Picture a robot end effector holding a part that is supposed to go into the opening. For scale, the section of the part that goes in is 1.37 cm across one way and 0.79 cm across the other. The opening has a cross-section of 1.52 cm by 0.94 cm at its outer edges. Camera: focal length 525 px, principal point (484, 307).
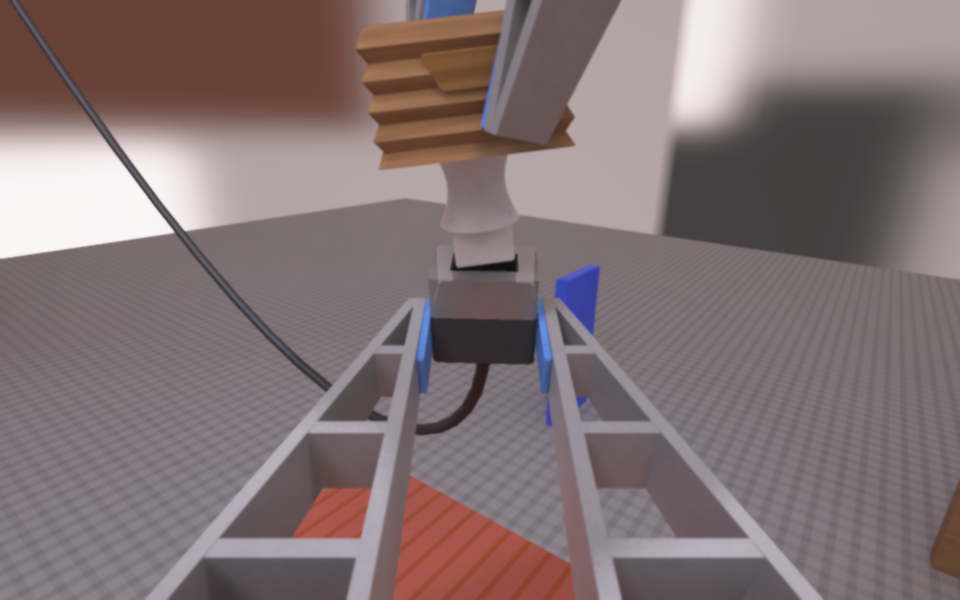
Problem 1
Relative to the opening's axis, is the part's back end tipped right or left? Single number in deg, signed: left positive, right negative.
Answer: 6
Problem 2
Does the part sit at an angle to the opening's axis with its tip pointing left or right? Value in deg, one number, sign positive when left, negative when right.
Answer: -6
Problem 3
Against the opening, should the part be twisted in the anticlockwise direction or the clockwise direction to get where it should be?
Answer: clockwise
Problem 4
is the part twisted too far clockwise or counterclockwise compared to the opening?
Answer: counterclockwise
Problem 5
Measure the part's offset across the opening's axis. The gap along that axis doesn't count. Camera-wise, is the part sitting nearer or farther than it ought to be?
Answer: nearer
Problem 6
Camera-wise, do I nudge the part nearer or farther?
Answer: farther
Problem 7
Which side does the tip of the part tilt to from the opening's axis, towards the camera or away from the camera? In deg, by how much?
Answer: 1° away
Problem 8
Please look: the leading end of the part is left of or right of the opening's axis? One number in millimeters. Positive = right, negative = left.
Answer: -0.2
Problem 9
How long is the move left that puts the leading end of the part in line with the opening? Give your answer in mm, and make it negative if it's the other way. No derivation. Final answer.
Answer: -0.2
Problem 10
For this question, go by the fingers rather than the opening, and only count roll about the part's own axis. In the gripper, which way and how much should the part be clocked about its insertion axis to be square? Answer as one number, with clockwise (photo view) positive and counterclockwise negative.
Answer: -20°
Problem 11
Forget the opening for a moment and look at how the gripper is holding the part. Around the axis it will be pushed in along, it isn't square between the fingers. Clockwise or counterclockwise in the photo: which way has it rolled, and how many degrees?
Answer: clockwise, 20 degrees
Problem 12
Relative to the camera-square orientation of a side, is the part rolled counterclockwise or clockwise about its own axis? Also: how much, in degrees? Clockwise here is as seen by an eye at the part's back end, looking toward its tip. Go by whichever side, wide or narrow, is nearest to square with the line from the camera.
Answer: 3° counterclockwise
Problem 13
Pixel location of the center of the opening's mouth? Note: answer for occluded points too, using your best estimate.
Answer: (484, 261)
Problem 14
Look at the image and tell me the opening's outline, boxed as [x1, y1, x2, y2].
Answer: [452, 253, 516, 270]
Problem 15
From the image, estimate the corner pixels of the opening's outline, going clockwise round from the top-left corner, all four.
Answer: (455, 253), (515, 254), (516, 270), (452, 269)
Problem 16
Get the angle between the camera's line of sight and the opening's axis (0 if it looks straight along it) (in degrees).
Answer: 65
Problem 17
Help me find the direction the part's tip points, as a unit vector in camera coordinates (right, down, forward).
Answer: [0.10, 0.86, 0.51]
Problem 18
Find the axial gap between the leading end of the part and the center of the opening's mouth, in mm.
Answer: 2.0
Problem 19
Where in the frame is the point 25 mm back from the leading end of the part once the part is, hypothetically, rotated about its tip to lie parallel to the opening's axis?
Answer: (484, 151)
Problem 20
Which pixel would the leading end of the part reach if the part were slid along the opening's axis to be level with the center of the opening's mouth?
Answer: (483, 264)
